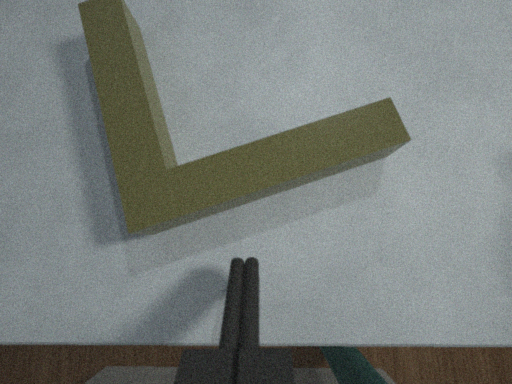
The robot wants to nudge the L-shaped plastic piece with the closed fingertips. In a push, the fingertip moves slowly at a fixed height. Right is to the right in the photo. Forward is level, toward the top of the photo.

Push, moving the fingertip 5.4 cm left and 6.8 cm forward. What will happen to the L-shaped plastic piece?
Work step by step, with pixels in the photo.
The push goes from [245, 268] to [155, 148].
In the photo, it goes mostly up.
The center of mass is at [202, 134].
The push's line passes left of the center of mass.
Pushing up, left of the center of mass, turns it clockwise.
Answer: It slides, and turns clockwise by about 20° (seen from above).

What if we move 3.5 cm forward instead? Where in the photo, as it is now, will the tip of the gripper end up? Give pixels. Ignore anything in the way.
[245, 202]

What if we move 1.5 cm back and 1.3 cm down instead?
[246, 293]

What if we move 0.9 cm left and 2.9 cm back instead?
[226, 328]
